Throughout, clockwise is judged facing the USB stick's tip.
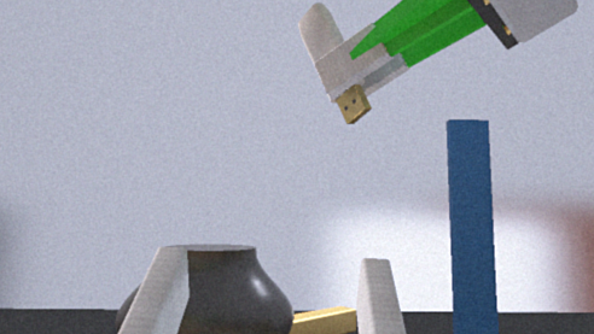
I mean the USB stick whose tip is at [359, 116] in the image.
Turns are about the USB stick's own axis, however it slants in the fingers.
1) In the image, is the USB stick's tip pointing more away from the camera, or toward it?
toward

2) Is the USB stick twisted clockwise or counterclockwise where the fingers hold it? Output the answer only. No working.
counterclockwise
